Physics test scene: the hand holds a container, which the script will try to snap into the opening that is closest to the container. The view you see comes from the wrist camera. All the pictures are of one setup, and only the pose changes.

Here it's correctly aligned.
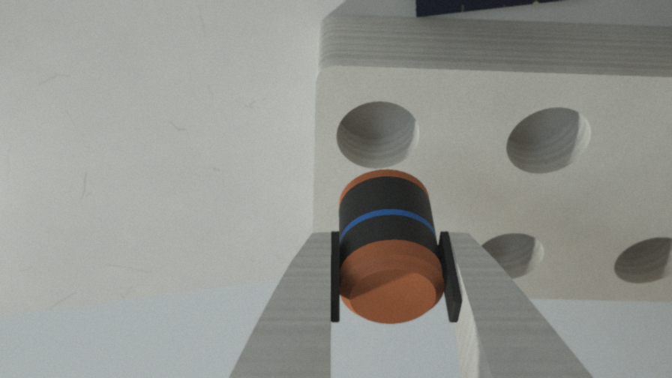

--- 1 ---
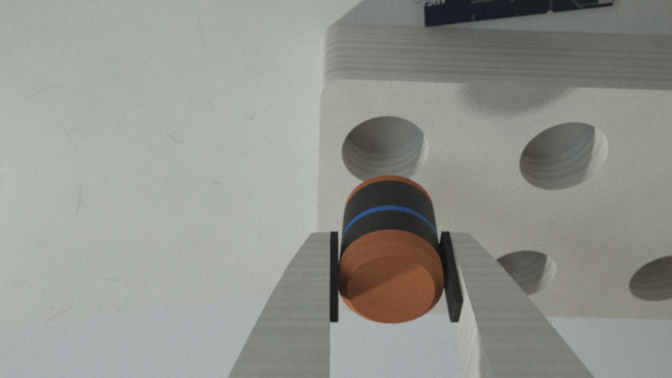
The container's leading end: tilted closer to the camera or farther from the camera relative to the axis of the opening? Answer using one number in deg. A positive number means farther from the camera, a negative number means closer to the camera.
11

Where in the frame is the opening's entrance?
(384, 152)

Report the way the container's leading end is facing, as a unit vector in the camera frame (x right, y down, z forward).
[0.07, -0.51, 0.86]

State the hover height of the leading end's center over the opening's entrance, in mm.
17.3

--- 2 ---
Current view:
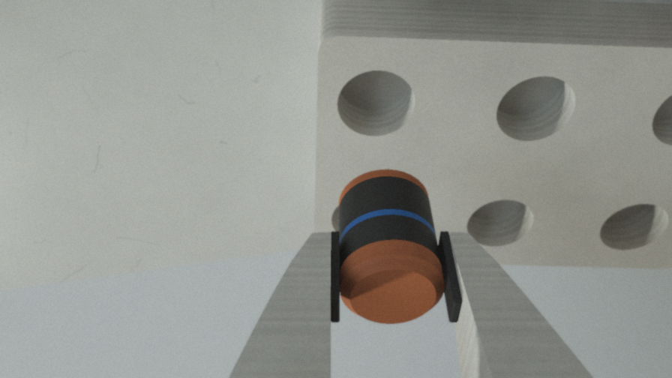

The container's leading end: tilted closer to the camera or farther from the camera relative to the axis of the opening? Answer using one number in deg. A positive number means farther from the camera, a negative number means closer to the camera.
0

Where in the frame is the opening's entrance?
(375, 104)

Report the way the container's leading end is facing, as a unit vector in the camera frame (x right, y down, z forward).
[0.00, -0.66, 0.76]

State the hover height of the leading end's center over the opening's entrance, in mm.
40.1

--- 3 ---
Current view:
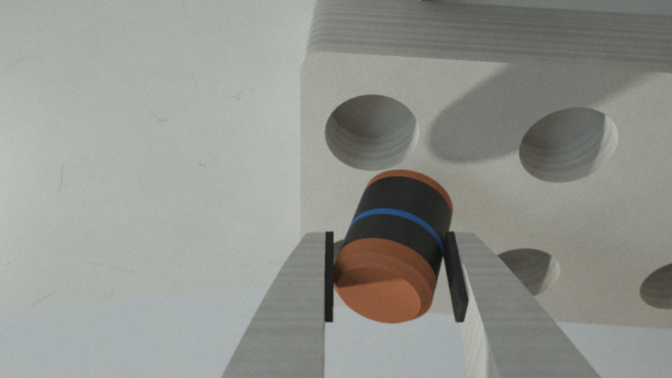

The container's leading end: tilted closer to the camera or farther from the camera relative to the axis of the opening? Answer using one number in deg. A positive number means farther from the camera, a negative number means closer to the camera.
0

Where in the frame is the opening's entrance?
(371, 134)

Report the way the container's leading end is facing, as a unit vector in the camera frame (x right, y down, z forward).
[0.30, -0.64, 0.70]

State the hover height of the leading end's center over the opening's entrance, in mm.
10.2

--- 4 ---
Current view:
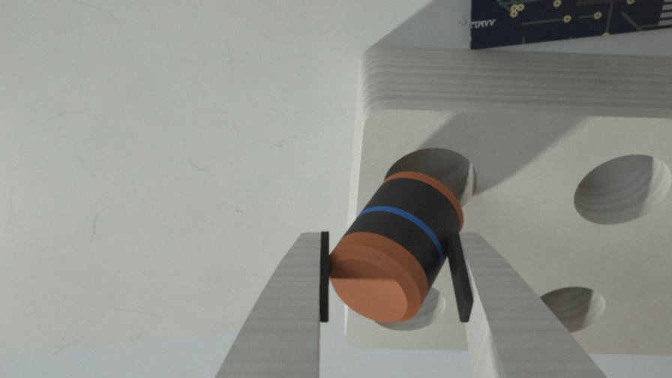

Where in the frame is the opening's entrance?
(429, 185)

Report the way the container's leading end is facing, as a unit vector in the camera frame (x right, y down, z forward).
[0.47, -0.57, 0.67]

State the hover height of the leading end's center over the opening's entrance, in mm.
4.3

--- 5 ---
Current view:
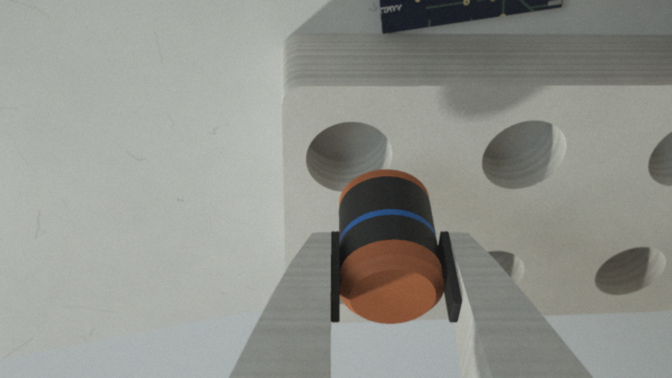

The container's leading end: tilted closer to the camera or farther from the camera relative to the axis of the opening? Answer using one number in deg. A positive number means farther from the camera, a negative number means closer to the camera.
-1

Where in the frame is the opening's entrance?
(349, 158)

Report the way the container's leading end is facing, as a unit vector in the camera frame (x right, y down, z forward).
[0.00, -0.66, 0.76]

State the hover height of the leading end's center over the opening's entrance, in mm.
16.1

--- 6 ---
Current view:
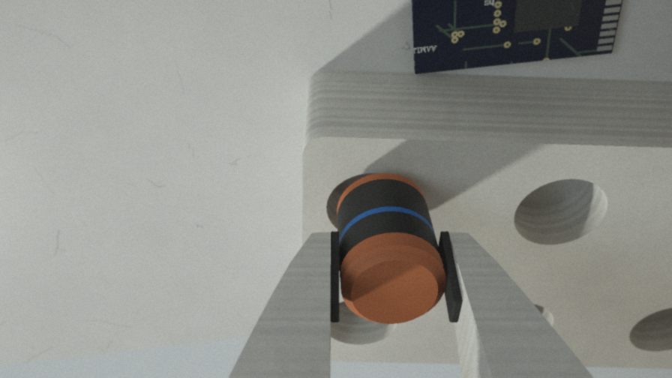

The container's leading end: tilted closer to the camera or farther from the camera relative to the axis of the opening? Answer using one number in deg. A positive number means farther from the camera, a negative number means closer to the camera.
7

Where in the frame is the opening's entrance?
(372, 208)

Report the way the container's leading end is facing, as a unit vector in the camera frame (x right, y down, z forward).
[-0.03, -0.55, 0.83]

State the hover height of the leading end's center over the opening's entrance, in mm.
1.7

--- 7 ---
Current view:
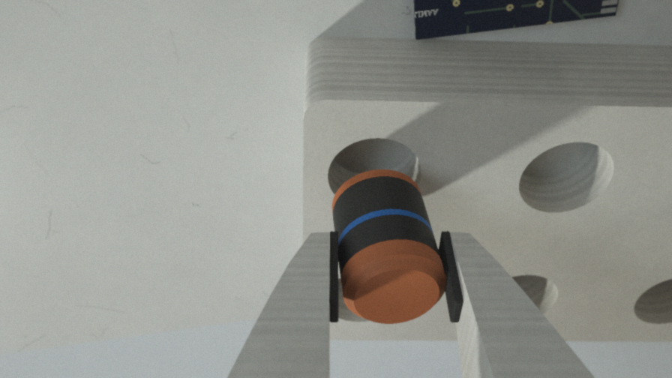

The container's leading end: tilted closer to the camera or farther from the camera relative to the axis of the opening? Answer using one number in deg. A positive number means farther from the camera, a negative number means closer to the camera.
-1

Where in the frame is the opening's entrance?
(374, 175)

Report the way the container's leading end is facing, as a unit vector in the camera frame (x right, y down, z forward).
[-0.09, -0.65, 0.75]

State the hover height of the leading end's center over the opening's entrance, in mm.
3.9
